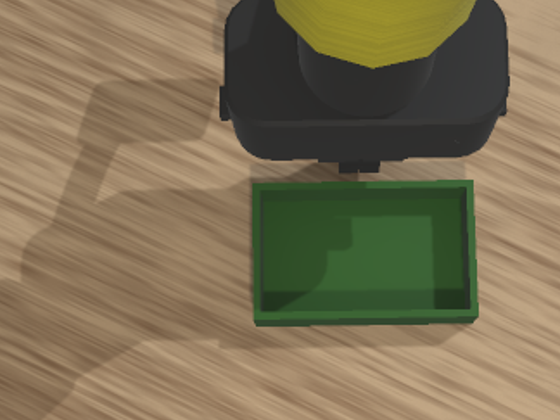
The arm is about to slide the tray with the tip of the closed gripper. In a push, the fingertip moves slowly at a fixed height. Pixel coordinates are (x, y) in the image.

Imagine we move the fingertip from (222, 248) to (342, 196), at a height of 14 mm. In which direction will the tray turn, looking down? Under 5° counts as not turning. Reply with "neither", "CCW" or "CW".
CW
